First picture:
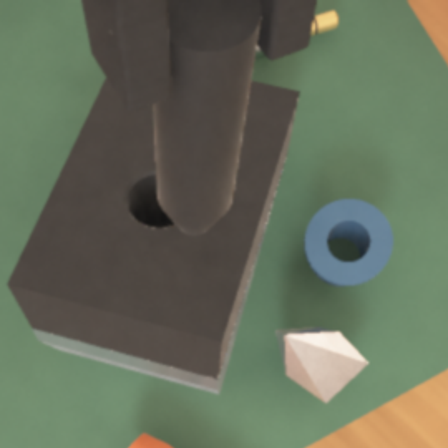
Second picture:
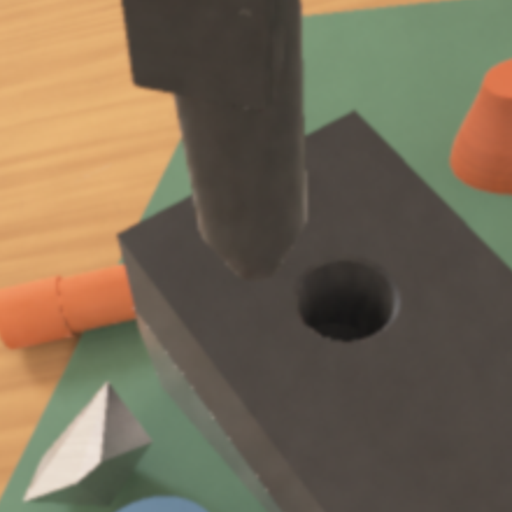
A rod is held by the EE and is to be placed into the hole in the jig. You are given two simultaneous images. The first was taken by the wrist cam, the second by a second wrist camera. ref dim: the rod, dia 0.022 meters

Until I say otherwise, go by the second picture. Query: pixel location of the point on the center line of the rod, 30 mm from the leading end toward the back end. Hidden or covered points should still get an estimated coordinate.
[245, 151]
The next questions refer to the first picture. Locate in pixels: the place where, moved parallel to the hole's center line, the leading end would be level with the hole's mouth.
[193, 240]
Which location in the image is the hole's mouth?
[159, 198]
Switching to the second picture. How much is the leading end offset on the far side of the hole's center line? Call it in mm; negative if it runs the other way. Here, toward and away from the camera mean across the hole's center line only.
0.4
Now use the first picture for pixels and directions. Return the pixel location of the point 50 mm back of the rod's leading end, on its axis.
[200, 87]
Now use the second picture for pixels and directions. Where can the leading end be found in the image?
[256, 260]
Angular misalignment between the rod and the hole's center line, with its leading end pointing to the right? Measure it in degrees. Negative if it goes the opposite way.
4
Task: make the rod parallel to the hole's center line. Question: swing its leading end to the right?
No
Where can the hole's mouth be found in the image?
[346, 297]
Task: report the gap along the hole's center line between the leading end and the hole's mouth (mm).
10.7 mm
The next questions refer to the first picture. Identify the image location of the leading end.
[193, 219]
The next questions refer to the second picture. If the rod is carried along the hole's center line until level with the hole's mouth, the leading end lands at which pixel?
[257, 290]
